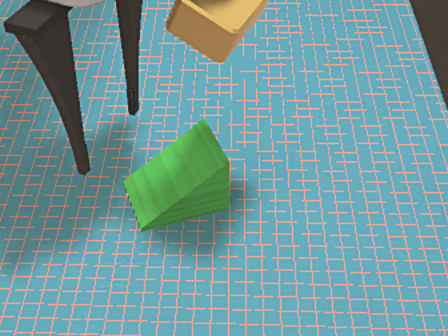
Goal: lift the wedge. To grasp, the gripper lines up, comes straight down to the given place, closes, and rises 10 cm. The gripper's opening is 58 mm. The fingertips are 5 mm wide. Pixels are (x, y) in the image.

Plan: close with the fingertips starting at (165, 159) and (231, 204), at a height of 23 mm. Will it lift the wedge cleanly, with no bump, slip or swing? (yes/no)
no
